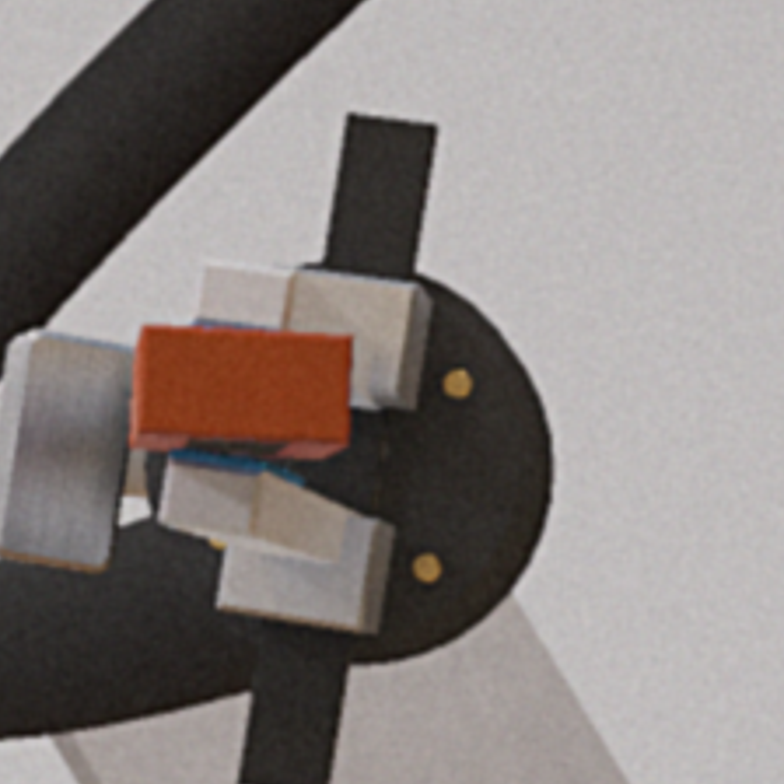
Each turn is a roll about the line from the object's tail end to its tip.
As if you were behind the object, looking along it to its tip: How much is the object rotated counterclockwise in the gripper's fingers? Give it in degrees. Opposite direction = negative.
-6
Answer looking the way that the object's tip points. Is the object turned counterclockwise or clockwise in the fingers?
clockwise
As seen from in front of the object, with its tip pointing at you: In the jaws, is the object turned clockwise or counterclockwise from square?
counterclockwise
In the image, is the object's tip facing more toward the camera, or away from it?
toward
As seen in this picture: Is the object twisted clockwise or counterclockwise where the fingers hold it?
counterclockwise
